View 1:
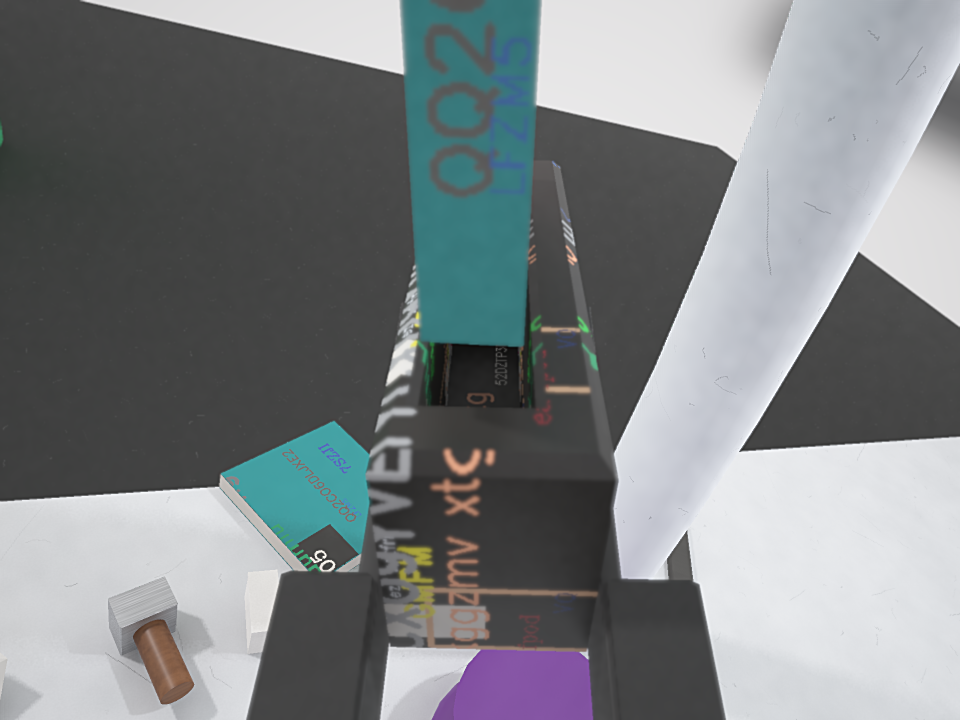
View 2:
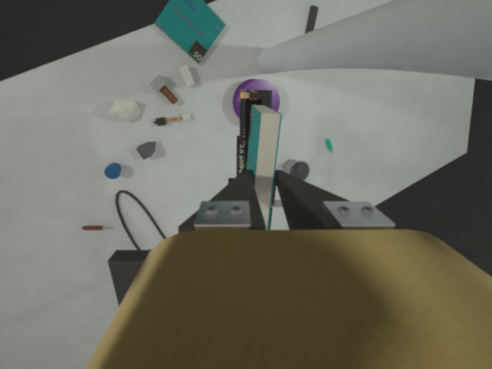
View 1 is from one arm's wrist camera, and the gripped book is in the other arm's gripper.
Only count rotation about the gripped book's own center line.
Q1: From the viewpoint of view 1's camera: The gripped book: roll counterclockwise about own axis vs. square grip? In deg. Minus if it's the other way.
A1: -3
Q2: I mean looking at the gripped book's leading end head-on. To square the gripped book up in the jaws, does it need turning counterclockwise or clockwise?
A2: Clockwise
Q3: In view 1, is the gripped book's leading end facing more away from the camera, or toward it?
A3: Away
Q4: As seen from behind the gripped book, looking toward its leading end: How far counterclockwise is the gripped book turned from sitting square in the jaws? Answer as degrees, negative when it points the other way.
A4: -3
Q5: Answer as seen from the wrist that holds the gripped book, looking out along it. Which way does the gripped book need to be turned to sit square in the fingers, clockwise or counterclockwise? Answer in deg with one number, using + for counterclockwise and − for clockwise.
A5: 3
